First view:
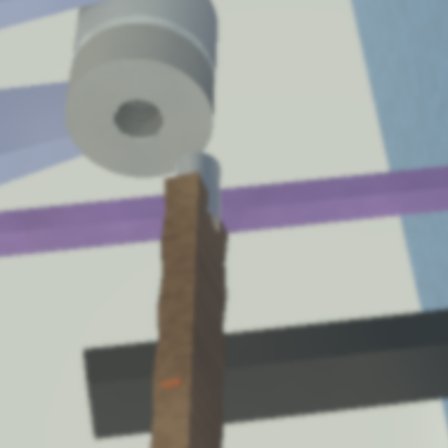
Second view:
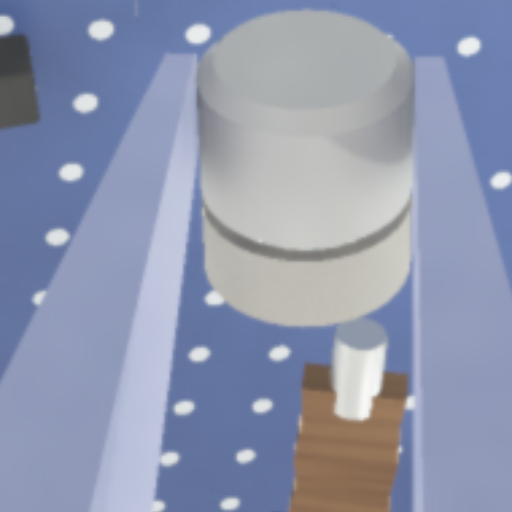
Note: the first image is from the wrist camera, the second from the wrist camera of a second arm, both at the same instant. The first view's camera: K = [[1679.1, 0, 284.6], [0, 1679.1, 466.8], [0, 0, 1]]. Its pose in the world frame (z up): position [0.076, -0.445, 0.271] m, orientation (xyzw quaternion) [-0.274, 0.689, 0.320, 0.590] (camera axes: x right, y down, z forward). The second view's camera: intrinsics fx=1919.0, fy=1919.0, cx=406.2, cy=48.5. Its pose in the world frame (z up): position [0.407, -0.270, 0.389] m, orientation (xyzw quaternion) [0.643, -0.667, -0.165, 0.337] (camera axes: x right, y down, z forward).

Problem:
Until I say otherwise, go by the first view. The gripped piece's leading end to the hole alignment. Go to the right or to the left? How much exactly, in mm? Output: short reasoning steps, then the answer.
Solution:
Tip at [198, 167], hole at [139, 120]
Gap along the axis ≈ 19.3 mm
Pushed straight in, it lands at [203, 74]
Its miss has a component of 61.0 px to the right
Scale that way ≈ 7.38 px/mm
Offset = 61.0 / 7.38 = 8.3 mm
Final answer: 8.3 mm left
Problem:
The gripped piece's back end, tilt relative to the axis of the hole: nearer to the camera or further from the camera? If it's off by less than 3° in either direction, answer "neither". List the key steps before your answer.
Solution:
Tip at [198, 167]
30 mm back along its center line: [191, 352]
If it were straight, that would be at [188, 336]
The difference has a component of 16.3 px further from the camera
At about 6.04 px/mm, that's 16.3 / 6.04 = 2.7 mm
Its back end leans asin(2.7 / 30) = 5° that way, so its tip points nearer to the camera
Final answer: Further
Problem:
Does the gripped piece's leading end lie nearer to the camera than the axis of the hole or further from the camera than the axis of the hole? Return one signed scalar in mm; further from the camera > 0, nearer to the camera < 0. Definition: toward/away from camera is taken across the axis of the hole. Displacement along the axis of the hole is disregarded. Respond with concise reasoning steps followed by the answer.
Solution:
The first view: tip at [198, 167], hole at [139, 120]
The second view: tip at [361, 334], hole at [307, 258]
Let g be the gap along the axis, d the offset away from the first view's camera, and s the offset to the right in the first view
s ≈ 8.3 mm
In the first view it looks 5.0 mm out along the axis: 0.62 g + 0.78 d - 0.02 s = 5.0
In the second view it looks 5.8 mm across the axis (right is positive): -0.95 d - 0.3 s = 5.8
Solving: g = 19.3 mm, d = -8.7 mm
Final answer: -8.7
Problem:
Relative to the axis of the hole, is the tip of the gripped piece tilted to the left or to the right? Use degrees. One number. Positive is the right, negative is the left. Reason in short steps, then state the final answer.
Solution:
Tip at [198, 167]
30 mm back along its center line: [191, 352]
If it were straight, that would be at [188, 336]
The difference has a component of 4.3 px to the right
At about 8.64 px/mm, that's 4.3 / 8.64 = 0.5 mm
Its back end leans asin(0.5 / 30) = 1° that way, so its tip points to the left
Final answer: -1
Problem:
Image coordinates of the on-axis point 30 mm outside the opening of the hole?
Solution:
[124, 270]
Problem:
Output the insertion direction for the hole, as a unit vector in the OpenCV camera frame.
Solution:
[0.00, -0.76, 0.65]
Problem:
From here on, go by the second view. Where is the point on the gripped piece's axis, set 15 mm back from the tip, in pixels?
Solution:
[349, 434]
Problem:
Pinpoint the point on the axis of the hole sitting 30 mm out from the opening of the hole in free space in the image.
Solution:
[310, 474]
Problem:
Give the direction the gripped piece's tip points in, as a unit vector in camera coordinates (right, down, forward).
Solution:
[0.11, -0.84, -0.52]
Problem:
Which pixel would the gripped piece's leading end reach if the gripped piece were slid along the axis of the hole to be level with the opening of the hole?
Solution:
[362, 194]
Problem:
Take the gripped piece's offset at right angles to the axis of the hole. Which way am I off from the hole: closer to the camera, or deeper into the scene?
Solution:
Deeper into the scene.
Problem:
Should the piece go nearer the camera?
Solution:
Yes
